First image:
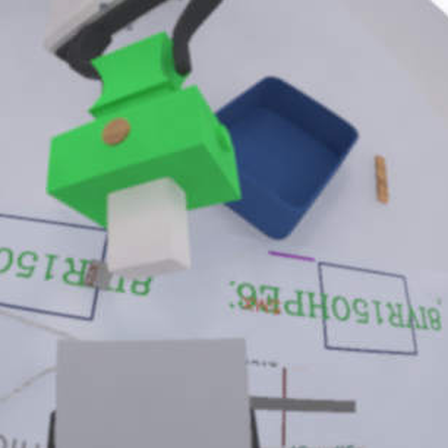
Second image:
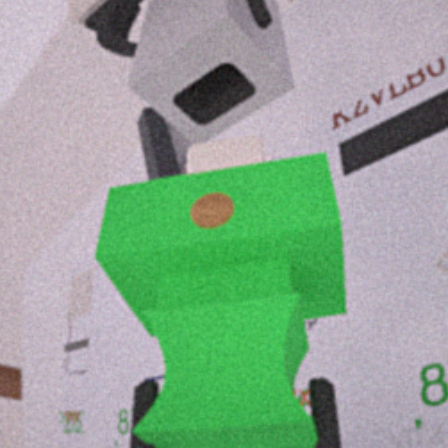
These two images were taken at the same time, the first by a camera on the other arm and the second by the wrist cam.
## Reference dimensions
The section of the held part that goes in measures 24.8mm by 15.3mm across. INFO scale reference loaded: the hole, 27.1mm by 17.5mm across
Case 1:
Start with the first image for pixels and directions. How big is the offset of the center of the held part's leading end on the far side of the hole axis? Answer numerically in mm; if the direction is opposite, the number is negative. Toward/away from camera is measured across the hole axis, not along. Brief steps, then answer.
The first image: tip at [149, 270], hole at [156, 352]
The second image: tip at [229, 156], hole at [213, 95]
Let g be the gap along the axis, d the offset away from the first image's camera, and s the offset to the right in the first image
s ≈ -1.9 mm
In the first image it looks 26.9 mm out along the axis: 0.99 g - 0.14 d = 26.9
In the second image it looks 19.6 mm out along the axis: 0.61 g + 0.6 d + 0.52 s = 19.6
Solving: g = 28.0 mm, d = 5.8 mm
Answer: 5.8
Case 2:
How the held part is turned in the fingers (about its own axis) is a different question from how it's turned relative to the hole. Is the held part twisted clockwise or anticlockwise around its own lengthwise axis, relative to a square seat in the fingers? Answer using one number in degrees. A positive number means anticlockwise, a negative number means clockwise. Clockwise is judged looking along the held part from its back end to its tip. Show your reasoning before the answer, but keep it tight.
Across its tip, its midline runs from [118, 276] to [182, 264]
Square in the fingers, that would run from [122, 277] to [178, 262]
So it's rolled about 11° anticlockwise
Answer: 11
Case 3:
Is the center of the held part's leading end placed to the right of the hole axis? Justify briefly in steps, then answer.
Tip at [149, 270], hole at [156, 352]
Gap along the axis ≈ 28.0 mm
Pushed straight in, it lands at [150, 355]
Its miss has a component of 6.4 px to the left
Scale that way ≈ 3.31 px/mm
Offset = 6.4 / 3.31 = 1.9 mm
Answer: no
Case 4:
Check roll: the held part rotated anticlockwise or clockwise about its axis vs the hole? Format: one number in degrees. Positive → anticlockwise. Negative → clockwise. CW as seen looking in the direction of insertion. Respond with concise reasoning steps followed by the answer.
Across its tip, its midline runs from [118, 276] to [182, 264]
Matched to the hole, that would run from [113, 271] to [185, 269]
So it's rolled about 27° clockwise
Answer: -27
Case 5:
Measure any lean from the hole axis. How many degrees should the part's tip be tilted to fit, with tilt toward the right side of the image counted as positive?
-2°
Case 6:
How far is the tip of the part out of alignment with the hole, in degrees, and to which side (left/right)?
2 degrees, right
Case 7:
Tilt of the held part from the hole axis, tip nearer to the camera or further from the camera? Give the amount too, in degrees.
3° further
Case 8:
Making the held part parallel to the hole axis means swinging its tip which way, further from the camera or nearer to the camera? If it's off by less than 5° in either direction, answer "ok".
ok
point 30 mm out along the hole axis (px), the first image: [155, 258]
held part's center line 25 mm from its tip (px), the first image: [146, 202]
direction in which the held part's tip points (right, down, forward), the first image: [0.05, 0.95, -0.32]
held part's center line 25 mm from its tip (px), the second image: [230, 213]
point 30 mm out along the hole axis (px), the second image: [213, 153]
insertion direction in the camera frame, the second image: [-0.04, -0.74, 0.67]
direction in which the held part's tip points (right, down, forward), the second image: [-0.03, -0.70, 0.71]
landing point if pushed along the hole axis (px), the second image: [228, 102]
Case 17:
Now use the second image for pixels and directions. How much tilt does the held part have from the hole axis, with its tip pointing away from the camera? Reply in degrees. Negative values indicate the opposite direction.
3
